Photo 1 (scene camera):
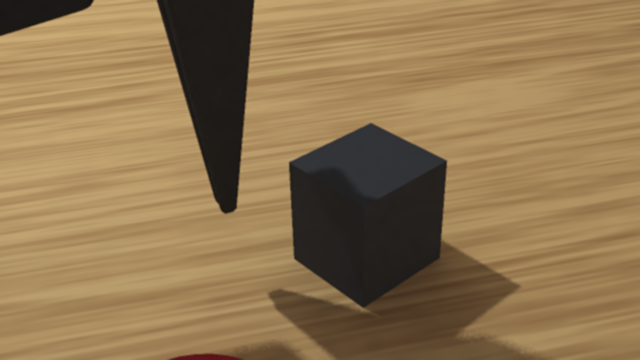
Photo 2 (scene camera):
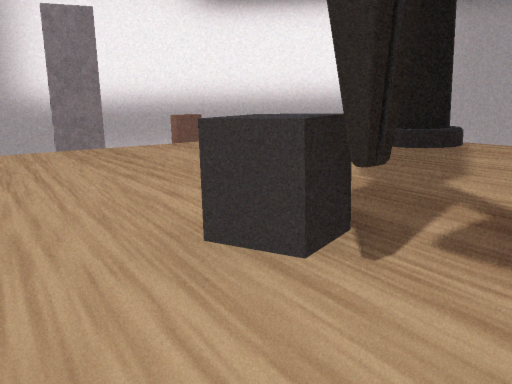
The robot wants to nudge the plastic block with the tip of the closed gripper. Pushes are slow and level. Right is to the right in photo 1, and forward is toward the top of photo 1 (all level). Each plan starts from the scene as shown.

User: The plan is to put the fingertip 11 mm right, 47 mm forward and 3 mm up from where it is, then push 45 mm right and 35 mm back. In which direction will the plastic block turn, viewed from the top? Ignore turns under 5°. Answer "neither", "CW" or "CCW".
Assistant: neither

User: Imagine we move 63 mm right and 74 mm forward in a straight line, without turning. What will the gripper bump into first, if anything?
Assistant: Nothing

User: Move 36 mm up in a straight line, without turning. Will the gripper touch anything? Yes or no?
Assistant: No

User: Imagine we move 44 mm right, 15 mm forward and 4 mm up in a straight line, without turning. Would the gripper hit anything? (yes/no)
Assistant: yes

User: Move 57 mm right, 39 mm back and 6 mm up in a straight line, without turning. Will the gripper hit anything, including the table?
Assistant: No
